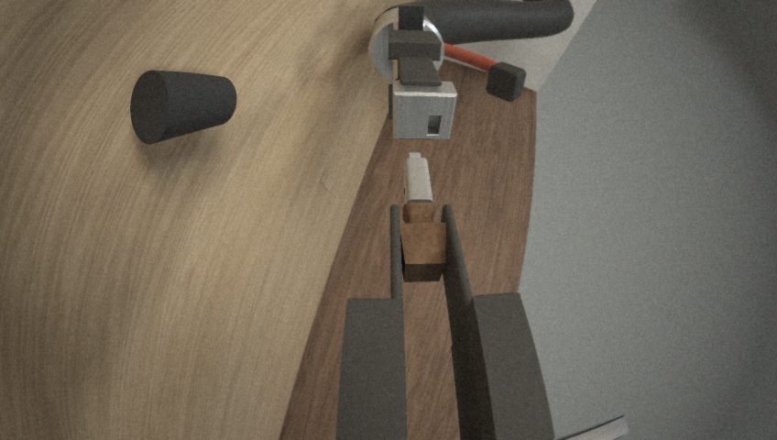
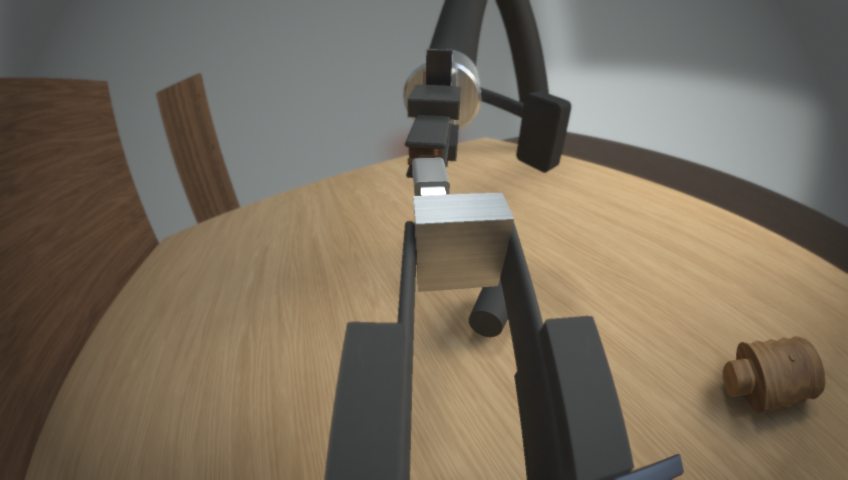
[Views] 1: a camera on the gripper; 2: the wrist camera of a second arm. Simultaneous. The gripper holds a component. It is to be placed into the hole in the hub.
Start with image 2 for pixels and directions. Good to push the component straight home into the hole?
Not yet. Move the component 2.7 mm to the right and 13.0 mm toward the viewer. Then push it straight in.
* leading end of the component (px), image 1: (414, 161)
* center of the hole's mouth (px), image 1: (434, 125)
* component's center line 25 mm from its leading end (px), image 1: (417, 200)
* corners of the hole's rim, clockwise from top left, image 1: (429, 116), (441, 116), (438, 135), (427, 134)
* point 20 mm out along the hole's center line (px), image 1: (438, 148)
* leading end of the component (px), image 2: (433, 199)
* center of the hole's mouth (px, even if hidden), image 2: (443, 216)
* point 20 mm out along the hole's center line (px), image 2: (437, 186)
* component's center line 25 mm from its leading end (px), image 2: (428, 172)
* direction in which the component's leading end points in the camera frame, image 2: [0.07, 0.68, -0.73]
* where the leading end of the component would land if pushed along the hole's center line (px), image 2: (440, 242)
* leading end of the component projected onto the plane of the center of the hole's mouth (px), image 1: (410, 126)
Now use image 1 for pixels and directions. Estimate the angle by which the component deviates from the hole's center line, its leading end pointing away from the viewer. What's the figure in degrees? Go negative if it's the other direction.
0.0
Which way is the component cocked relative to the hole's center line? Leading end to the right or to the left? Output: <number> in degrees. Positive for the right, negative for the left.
0.0
